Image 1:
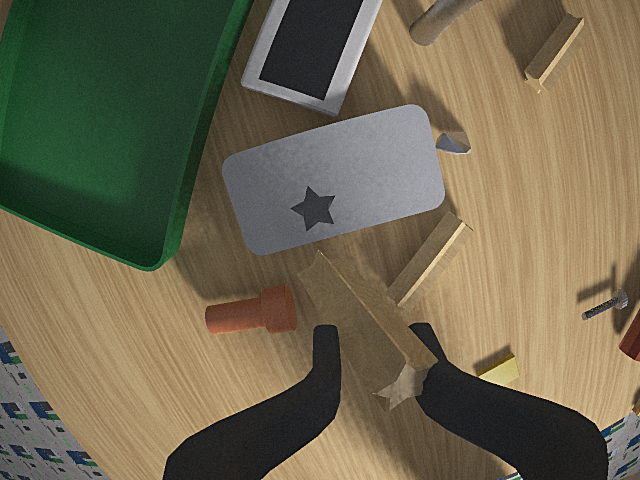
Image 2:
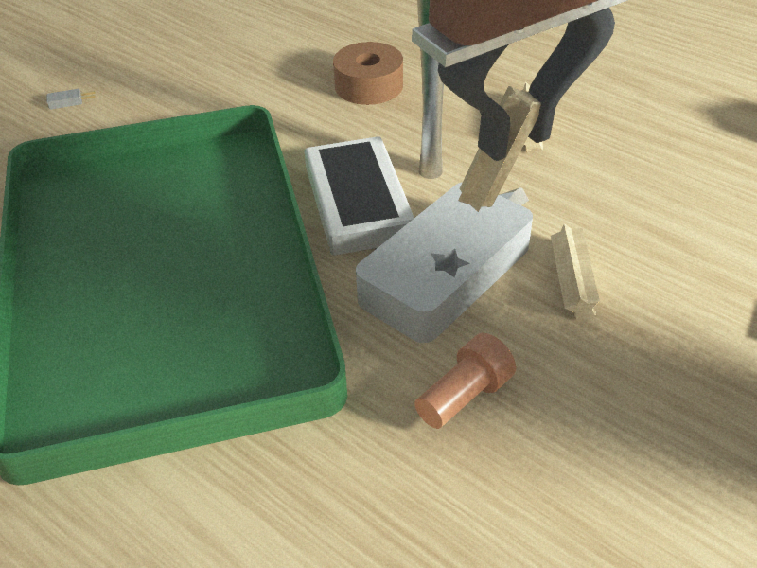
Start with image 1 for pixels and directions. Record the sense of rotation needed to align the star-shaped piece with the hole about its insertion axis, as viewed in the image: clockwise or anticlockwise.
anticlockwise
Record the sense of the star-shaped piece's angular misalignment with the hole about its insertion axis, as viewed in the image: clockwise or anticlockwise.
clockwise
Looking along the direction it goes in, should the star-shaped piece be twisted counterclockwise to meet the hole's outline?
Yes.
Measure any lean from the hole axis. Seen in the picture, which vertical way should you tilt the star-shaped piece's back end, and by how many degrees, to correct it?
Up, 7°
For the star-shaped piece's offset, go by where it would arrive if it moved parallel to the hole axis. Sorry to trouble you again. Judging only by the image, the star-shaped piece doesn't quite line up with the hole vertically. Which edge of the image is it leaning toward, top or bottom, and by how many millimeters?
Bottom, 12.0 mm
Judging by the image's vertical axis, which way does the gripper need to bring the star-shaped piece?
Up
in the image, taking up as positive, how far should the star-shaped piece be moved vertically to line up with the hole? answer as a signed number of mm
+12.0 mm
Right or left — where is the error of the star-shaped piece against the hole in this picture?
Right
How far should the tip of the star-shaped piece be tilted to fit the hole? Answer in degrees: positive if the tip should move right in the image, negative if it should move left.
+20°
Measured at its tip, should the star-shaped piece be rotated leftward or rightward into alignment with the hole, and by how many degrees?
Rightward, 20°
